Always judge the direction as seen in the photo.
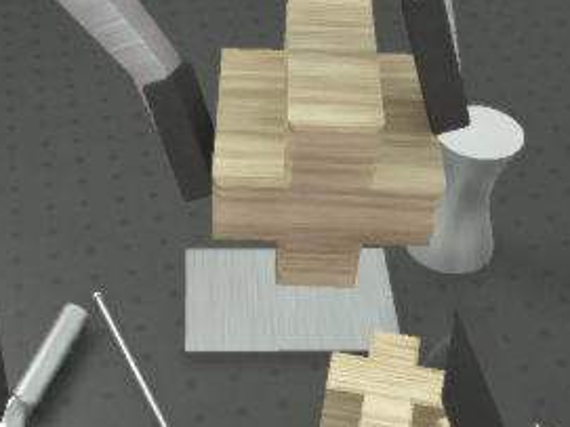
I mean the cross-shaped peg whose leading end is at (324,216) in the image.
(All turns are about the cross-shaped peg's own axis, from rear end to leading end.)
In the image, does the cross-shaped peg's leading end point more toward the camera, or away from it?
Toward

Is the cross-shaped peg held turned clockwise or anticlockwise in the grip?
Clockwise

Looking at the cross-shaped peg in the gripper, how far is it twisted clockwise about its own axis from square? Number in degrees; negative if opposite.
22
